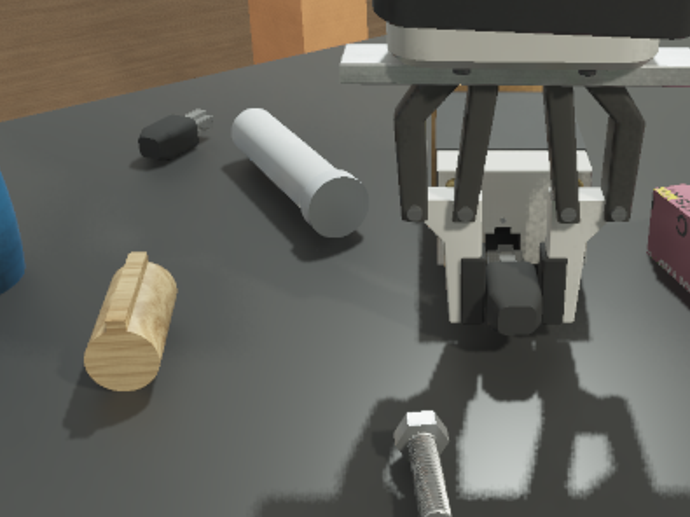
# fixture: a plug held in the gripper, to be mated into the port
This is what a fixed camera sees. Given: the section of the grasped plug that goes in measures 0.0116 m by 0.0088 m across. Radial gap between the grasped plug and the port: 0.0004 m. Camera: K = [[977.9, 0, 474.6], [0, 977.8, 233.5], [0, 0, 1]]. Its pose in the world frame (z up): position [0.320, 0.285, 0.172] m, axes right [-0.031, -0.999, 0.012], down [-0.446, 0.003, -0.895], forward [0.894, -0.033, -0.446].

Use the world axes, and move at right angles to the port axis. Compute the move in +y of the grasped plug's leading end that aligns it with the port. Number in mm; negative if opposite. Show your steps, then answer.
Move right ≈ 0.1 mm, along [0.00, -0.99, 0.13]
Move away from the camera ≈ -1.1 mm, along [0.00, -0.13, -0.99]
y: 0.1 × -0.99 + -1.1 × -0.13 = 0.0 mm
=> 0.0

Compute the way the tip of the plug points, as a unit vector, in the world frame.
[1.00, 0.04, 0.00]

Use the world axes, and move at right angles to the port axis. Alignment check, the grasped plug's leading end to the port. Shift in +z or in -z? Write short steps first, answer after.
Move right ≈ 0.1 mm, along [0.00, -0.99, 0.13]
Move away from the camera ≈ -1.1 mm, along [0.00, -0.13, -0.99]
z: 0.1 × 0.13 + -1.1 × -0.99 = 1.1 mm
=> +z

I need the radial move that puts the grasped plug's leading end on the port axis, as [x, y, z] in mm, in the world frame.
[0.0, 0.0, 1.1]

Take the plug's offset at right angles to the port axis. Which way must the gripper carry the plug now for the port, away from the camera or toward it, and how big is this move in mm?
Toward the camera, 1.1 mm.

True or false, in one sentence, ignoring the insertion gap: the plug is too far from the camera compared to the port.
True, it is too far from the camera.

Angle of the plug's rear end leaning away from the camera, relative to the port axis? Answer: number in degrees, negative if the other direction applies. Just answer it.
0

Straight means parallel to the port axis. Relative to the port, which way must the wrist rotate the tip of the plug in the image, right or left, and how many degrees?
Right, 2 degrees

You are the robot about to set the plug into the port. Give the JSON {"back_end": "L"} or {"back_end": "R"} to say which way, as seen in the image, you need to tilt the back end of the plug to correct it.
{"back_end": "L"}

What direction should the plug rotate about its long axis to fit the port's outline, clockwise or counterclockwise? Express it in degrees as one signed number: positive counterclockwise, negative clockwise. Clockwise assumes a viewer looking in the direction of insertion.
0

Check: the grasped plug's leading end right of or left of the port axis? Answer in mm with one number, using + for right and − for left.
-0.1

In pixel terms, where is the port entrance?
(502, 242)

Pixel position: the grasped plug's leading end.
(504, 258)

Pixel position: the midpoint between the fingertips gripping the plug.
(510, 313)

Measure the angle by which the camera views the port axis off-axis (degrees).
27°

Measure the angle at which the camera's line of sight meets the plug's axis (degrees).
29°

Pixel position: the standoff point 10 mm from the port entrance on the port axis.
(504, 256)

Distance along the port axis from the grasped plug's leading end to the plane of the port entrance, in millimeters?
9.6 mm

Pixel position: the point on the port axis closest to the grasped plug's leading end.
(504, 255)

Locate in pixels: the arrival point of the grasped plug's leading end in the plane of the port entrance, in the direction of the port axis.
(502, 245)

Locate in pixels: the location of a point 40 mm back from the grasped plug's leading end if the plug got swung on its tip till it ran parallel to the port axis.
(511, 320)
